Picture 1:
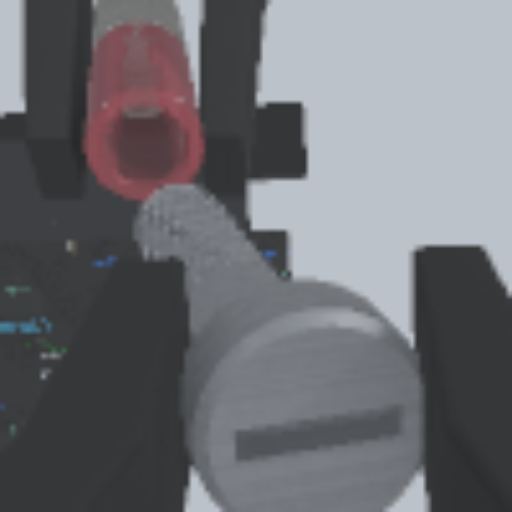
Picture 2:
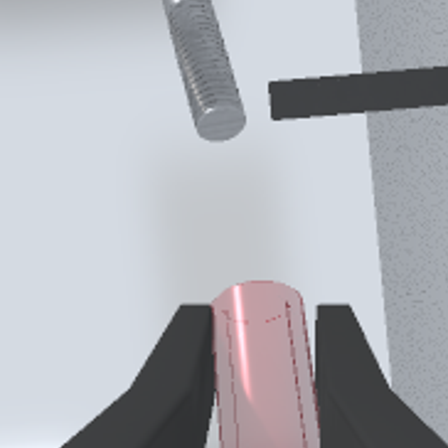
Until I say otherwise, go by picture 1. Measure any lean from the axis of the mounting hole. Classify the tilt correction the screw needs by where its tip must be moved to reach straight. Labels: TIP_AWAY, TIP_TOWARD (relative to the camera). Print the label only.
TIP_TOWARD

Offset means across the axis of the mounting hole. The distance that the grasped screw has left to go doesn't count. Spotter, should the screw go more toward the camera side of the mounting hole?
No

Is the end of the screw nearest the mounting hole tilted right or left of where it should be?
left

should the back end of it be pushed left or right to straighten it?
left

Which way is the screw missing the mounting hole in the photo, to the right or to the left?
It's missing it to the right.

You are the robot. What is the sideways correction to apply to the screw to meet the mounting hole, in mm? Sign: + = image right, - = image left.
-3 mm
